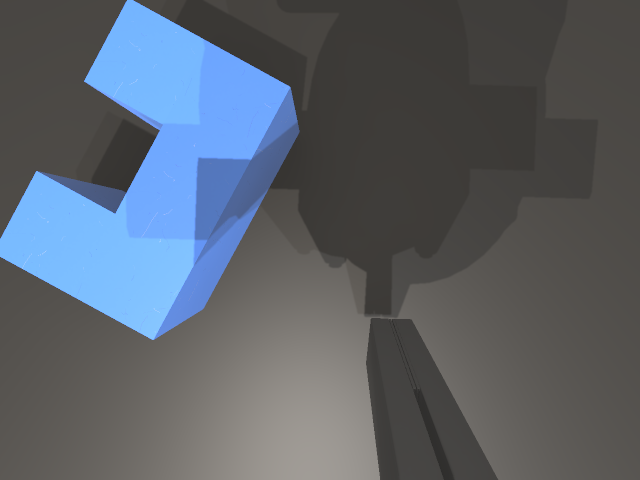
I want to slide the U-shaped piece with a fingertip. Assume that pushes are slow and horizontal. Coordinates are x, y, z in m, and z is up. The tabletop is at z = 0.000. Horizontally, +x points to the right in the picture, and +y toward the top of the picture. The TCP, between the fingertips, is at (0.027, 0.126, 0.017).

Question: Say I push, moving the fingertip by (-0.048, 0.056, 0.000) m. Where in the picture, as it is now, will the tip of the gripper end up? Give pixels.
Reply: (231, 157)

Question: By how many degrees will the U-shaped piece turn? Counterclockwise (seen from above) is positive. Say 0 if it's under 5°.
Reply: 24

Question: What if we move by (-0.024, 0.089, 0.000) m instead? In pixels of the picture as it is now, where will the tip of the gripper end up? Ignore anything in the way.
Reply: (309, 49)
